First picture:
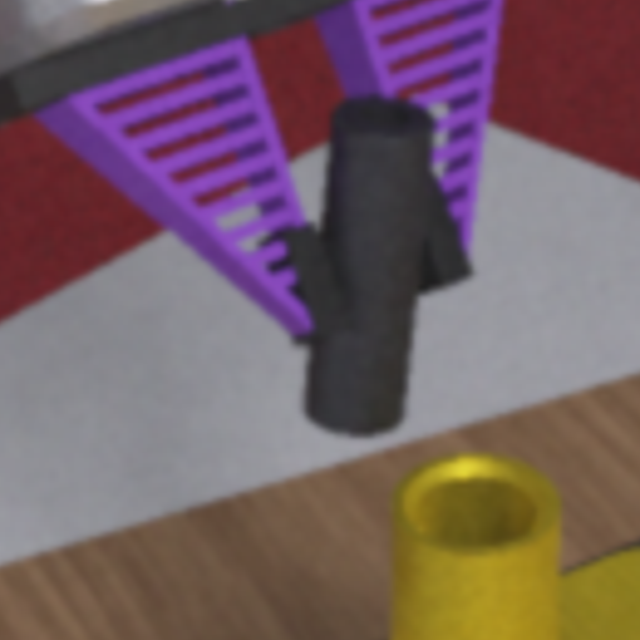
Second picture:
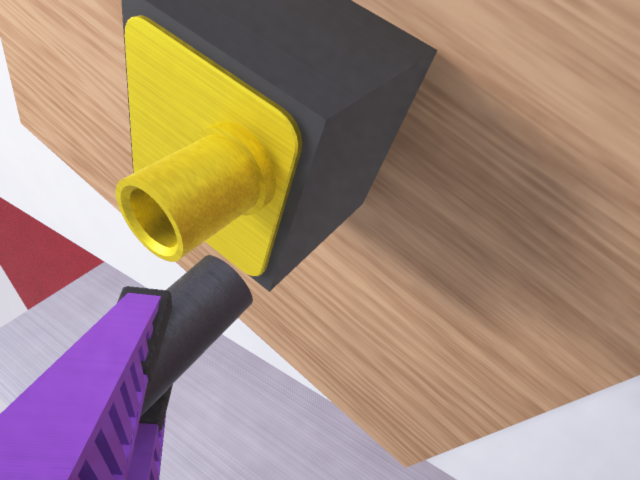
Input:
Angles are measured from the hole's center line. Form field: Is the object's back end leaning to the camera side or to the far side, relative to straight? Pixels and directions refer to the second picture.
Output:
The back end leans 6° to the far side.

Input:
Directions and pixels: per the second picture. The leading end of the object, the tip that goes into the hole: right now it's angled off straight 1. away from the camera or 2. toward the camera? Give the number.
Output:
2

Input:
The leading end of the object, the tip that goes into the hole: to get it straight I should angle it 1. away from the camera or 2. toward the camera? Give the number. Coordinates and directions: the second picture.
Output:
1

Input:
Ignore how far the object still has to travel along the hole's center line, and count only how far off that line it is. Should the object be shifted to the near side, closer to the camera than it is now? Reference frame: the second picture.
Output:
No

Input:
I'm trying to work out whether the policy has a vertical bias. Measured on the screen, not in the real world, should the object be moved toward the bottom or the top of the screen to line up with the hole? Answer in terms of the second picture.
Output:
Top

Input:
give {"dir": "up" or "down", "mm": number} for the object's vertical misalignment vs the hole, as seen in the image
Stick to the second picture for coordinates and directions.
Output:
{"dir": "down", "mm": 21.9}

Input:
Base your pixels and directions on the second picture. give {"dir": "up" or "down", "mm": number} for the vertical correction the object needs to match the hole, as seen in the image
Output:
{"dir": "up", "mm": 21.9}

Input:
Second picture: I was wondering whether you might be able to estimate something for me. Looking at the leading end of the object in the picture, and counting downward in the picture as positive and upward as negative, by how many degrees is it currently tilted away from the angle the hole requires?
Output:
-4°

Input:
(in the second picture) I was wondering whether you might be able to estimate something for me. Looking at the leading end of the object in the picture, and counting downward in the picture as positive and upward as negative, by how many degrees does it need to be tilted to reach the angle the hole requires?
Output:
+4°

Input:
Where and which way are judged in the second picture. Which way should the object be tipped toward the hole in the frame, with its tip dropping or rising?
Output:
dropping
